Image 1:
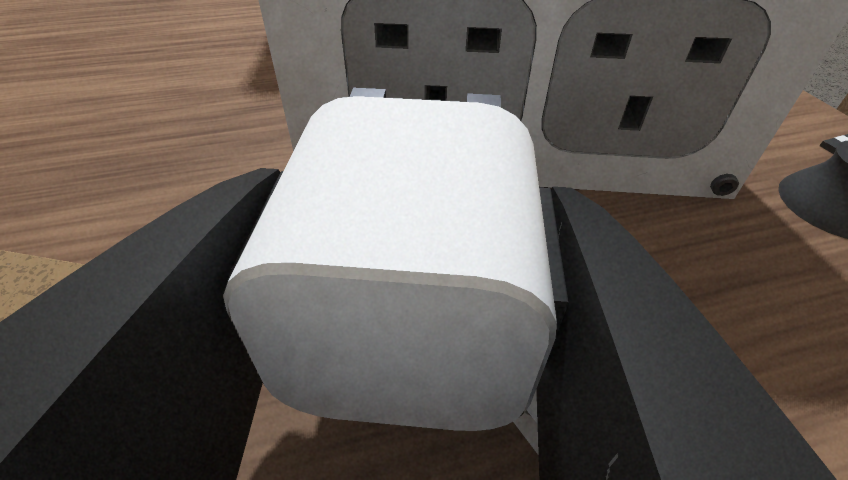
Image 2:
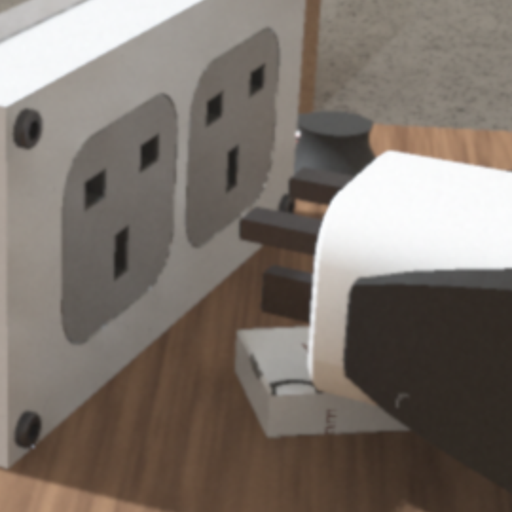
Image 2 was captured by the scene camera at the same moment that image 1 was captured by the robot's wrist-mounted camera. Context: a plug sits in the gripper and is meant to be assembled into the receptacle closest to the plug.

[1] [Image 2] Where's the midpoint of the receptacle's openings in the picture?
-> (122, 217)
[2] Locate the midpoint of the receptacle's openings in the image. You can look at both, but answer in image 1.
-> (436, 76)
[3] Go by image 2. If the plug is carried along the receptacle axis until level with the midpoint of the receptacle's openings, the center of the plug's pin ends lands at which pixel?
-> (122, 217)
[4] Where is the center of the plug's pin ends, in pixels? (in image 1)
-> (425, 141)
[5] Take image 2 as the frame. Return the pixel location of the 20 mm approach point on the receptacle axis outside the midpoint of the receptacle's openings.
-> (219, 239)
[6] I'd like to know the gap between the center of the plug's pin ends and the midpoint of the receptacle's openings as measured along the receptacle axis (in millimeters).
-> 29.4
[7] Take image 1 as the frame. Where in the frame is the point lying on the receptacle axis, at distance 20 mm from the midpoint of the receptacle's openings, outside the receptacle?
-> (429, 117)
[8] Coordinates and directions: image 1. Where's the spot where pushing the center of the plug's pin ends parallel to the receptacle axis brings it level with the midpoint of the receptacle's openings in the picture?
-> (436, 76)
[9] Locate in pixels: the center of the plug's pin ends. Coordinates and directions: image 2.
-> (267, 250)
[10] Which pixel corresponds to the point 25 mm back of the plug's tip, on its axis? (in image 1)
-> (413, 222)
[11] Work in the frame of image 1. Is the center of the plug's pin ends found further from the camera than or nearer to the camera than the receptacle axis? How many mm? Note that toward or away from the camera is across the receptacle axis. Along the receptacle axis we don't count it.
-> 0.1 mm further
